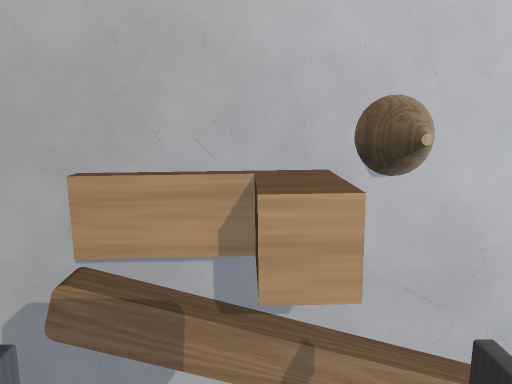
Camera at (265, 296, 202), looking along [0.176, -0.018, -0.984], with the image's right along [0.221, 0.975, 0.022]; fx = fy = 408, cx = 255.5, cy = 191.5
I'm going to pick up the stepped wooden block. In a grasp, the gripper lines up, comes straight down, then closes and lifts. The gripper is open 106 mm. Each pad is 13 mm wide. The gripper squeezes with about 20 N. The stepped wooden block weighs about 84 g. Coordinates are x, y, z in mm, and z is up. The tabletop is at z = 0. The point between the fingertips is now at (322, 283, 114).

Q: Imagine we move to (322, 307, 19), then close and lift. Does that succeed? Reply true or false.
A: true

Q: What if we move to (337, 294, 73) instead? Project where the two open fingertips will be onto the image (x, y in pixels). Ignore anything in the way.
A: (132, 332) and (441, 329)

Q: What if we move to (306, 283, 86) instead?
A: (54, 267) and (411, 265)

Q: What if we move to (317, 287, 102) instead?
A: (53, 324) and (457, 320)

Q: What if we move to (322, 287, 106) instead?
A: (54, 348) and (466, 344)
